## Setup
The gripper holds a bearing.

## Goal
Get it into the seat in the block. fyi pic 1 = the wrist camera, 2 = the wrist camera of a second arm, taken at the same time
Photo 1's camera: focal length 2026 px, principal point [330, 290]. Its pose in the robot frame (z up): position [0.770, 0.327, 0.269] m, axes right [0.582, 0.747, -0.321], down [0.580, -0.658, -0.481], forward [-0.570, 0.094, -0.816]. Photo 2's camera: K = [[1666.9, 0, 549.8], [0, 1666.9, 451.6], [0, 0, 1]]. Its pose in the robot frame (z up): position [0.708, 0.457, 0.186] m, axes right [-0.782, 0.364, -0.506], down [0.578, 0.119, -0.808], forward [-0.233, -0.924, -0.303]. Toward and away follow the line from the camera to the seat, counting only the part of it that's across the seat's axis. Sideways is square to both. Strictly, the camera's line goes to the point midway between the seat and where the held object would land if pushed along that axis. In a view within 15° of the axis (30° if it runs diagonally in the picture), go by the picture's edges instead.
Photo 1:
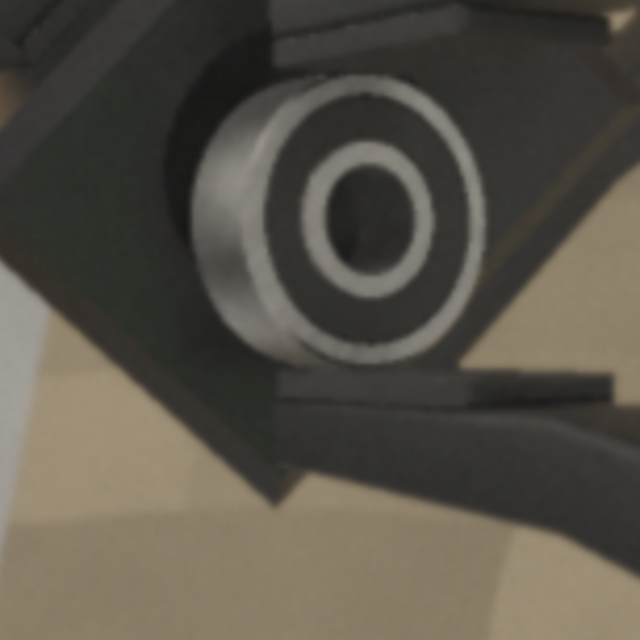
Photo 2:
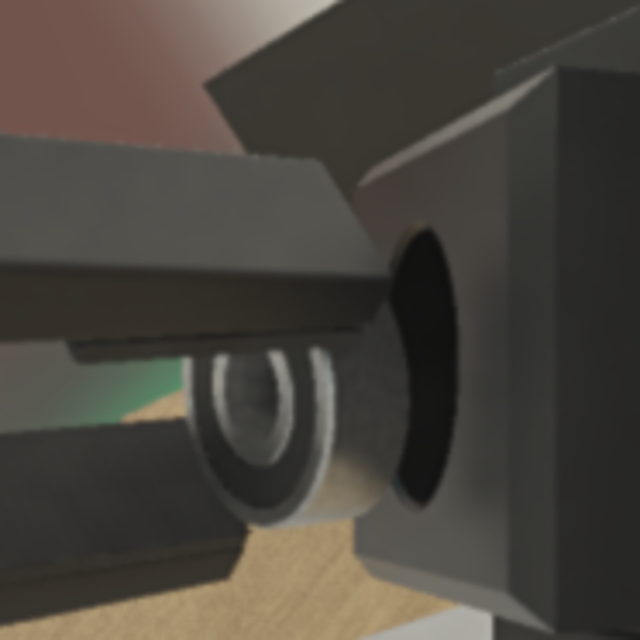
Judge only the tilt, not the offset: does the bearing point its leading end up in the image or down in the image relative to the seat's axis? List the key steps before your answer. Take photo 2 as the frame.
Leading end at [327, 385]
10 mm back along its center line: [202, 396]
If it were straight, that would be at [184, 383]
The difference has a component of 11.7 px down in the image
At about 14.83 px/mm, that's 11.7 / 14.83 = 0.8 mm
Its tail end leans asin(0.8 / 10) = 5° that way, so its leading end points up in the image
Final answer: up

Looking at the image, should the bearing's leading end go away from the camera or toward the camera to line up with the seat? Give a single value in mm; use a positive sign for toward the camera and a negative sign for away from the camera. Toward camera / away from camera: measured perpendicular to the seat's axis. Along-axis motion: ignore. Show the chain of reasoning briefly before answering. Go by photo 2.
Photo 2: leading end at [327, 385], seat at [414, 367]
Photo 1: leading end at [316, 223], seat at [308, 168]
Let g be the gap along the axis, d the offset away from photo 2's camera, and s the offset downward in photo 2
s ≈ 1.4 mm
In photo 2 it looks 6.1 mm out along the axis: 0.96 g + 0.29 d = 6.1
In photo 1 it looks 3.0 mm across the axis (down is positive): 0.94 d + 0.34 s = 3.0
Solving: g = 5.5 mm, d = 2.7 mm
Final answer: 2.7

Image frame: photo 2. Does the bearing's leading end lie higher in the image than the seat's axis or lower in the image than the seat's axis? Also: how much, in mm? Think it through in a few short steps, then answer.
Leading end at [327, 385], seat at [414, 367]
Gap along the axis ≈ 5.5 mm
Pushed straight in, it lands at [402, 386]
Its miss has a component of 19.7 px down in the image
Scale that way ≈ 14.1 px/mm
Offset = 19.7 / 14.1 = 1.4 mm
Final answer: lower, 1.4 mm

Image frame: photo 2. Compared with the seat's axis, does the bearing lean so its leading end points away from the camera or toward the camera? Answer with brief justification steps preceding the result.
If it were straight, the bearing would be seen about 76° from end-on
It's seen about 56° from end-on
Its tail end leans 76 - 56 = 20° toward the camera, so its leading end points away from the camera
Final answer: away

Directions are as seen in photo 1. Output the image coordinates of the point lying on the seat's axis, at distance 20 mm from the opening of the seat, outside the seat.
[401, 213]

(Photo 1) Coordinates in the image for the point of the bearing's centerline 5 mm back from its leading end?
[359, 220]

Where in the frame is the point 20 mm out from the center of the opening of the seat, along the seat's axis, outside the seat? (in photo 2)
[122, 361]

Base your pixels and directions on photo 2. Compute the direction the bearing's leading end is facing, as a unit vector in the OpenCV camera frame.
[0.75, -0.10, 0.66]

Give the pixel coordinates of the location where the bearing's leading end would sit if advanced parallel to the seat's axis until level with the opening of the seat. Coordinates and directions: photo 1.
[293, 210]

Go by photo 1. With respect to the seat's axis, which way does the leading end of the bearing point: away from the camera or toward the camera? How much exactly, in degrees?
toward, 11°

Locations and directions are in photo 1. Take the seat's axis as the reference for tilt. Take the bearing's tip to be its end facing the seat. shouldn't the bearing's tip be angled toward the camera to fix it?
no
